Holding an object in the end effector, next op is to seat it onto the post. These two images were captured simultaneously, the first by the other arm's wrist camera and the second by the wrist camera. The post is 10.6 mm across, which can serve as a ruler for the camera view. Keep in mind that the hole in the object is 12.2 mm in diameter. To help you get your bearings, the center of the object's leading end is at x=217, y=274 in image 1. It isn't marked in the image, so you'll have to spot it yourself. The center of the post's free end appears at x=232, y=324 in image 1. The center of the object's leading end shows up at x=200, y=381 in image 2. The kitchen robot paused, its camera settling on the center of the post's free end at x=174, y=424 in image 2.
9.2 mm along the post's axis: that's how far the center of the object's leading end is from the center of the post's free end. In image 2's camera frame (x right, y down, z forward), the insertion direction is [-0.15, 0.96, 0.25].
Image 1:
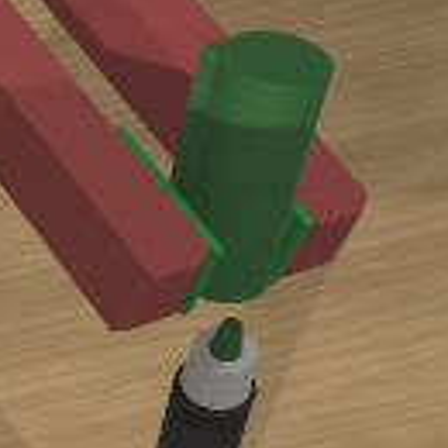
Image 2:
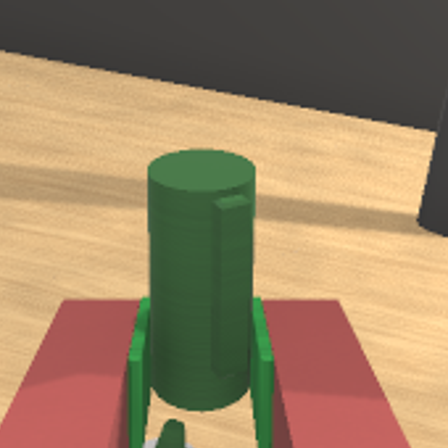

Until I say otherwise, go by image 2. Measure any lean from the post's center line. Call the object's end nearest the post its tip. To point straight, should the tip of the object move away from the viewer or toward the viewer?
toward
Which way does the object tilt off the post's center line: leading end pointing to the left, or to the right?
right
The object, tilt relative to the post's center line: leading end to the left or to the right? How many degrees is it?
8 degrees right
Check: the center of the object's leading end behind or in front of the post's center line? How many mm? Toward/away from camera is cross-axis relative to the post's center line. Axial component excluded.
2.6 mm in front
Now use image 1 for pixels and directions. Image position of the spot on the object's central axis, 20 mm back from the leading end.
x=251, y=151
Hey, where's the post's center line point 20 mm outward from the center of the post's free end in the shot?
x=260, y=224
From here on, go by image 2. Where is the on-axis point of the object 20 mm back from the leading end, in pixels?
x=201, y=260
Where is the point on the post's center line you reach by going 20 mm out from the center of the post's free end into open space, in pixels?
x=193, y=304
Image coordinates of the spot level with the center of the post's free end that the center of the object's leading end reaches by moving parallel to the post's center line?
x=191, y=437
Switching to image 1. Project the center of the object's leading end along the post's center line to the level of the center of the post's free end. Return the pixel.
x=206, y=319
